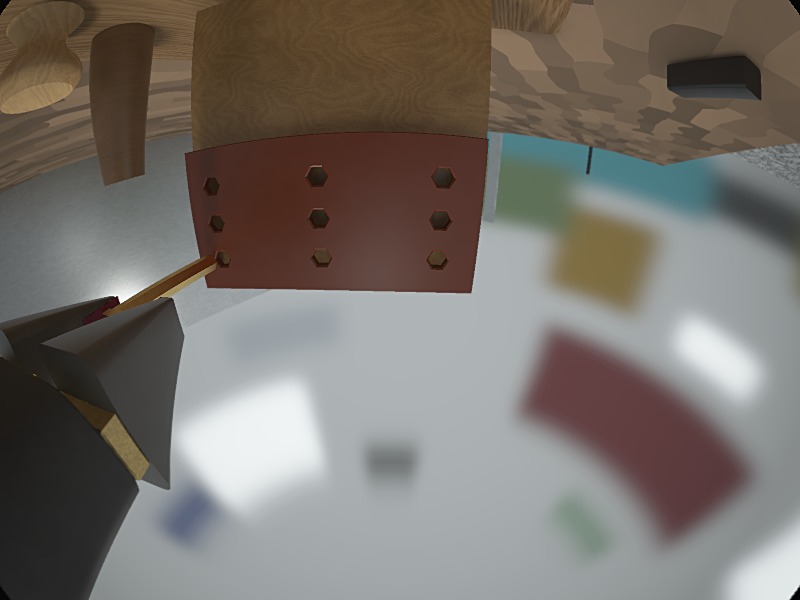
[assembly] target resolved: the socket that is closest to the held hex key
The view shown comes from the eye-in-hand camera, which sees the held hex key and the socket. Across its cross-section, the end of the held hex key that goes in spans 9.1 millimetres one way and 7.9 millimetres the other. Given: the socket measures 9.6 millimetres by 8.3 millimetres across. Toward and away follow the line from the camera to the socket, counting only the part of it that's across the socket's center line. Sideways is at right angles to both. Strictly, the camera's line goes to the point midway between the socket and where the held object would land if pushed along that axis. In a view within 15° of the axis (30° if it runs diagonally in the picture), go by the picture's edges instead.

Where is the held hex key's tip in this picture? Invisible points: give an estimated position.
[211, 261]
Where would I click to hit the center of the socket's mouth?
[222, 259]
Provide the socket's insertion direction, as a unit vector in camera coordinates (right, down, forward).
[0.00, -0.48, 0.88]
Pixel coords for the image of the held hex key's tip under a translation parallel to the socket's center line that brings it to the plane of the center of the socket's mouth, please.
[214, 259]
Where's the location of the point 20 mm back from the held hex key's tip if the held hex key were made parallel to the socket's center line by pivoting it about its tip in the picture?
[191, 278]
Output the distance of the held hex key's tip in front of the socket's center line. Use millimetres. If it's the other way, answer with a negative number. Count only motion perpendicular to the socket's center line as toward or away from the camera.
-4.8
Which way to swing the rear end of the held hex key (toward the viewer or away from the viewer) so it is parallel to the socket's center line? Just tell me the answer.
Toward
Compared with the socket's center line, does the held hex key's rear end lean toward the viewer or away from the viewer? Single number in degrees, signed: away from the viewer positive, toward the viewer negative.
7.6
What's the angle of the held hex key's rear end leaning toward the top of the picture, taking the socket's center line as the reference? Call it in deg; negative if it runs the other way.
7.0
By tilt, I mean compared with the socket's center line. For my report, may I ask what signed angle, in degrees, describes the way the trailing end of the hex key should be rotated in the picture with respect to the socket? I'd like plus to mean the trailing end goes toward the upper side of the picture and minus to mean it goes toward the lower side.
-7.0°
